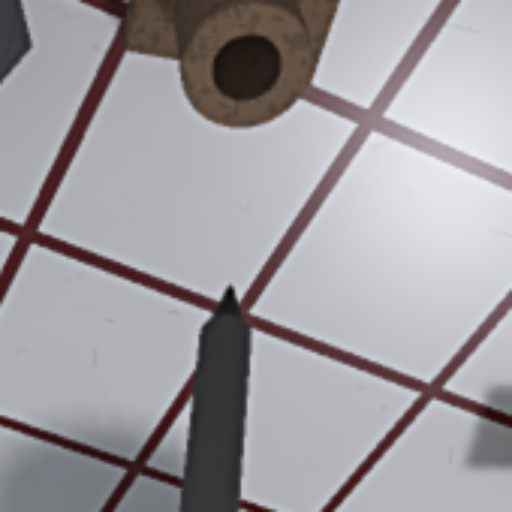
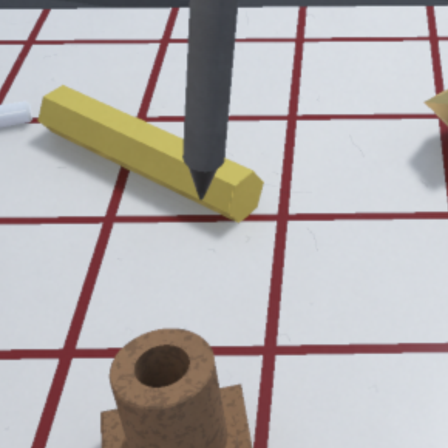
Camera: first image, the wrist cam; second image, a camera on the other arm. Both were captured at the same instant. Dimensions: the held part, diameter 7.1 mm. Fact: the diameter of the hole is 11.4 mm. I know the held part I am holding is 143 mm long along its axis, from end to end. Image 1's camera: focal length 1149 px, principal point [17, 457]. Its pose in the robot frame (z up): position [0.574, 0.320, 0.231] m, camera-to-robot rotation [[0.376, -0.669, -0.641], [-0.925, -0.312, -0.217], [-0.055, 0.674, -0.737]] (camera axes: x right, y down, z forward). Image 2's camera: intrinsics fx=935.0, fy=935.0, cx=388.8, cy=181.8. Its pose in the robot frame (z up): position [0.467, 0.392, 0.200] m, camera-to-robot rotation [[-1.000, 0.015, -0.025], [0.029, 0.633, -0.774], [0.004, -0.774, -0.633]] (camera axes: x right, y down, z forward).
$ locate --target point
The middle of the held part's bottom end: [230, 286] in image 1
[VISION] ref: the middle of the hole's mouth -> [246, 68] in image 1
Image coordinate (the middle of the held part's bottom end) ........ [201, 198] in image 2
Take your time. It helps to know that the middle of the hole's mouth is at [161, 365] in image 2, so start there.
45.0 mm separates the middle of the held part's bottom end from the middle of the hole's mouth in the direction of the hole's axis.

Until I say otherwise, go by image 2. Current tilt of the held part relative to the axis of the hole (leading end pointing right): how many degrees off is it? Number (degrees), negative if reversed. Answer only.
-9
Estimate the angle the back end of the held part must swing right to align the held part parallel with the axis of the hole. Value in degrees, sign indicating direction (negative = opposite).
-9
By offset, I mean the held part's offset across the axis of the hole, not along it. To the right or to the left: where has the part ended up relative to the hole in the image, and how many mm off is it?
To the right, 13.2 mm
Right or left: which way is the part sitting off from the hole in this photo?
right
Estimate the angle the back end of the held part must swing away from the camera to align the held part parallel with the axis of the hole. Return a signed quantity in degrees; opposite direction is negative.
6
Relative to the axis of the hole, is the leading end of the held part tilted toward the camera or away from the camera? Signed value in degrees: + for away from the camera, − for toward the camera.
6
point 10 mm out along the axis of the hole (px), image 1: [252, 95]
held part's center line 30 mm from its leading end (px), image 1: [215, 443]
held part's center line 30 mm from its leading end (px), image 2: [210, 62]
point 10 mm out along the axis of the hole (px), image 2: [154, 333]
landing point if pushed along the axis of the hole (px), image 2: [227, 362]
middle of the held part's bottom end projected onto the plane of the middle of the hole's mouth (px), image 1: [209, 139]
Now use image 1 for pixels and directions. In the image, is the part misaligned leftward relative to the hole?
Yes
